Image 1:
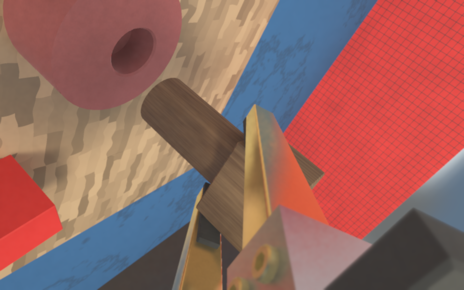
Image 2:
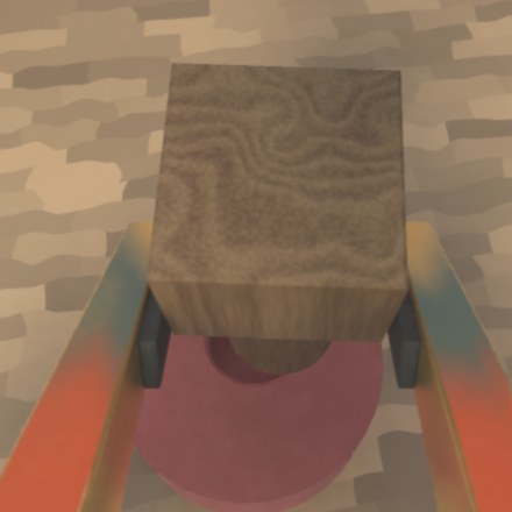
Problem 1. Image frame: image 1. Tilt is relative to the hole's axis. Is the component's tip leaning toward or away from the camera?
It's leaning away from the camera.
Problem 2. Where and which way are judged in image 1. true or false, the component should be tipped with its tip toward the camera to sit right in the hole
true
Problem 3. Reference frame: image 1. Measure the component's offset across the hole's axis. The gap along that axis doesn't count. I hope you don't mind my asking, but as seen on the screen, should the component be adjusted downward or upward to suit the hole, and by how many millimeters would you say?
Upward, 7.8 mm
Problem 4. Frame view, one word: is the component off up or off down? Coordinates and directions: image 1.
down
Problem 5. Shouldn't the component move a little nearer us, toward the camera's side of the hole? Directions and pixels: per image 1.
No
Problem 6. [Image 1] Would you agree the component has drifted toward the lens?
Yes
